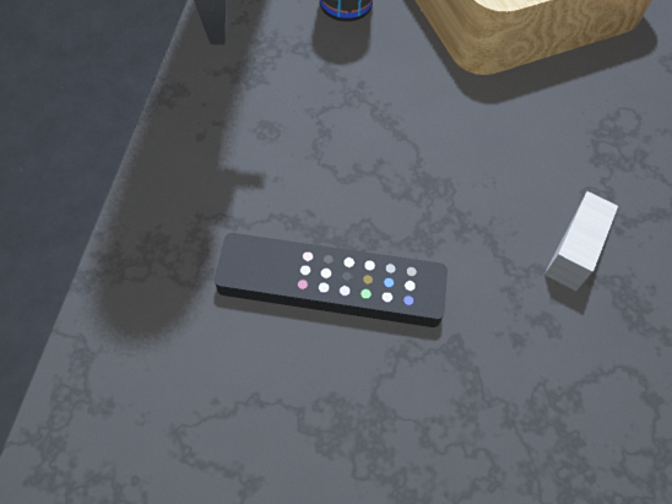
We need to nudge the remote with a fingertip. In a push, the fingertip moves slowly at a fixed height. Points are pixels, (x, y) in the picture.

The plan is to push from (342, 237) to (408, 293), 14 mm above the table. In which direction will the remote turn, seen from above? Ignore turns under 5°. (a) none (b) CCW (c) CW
c
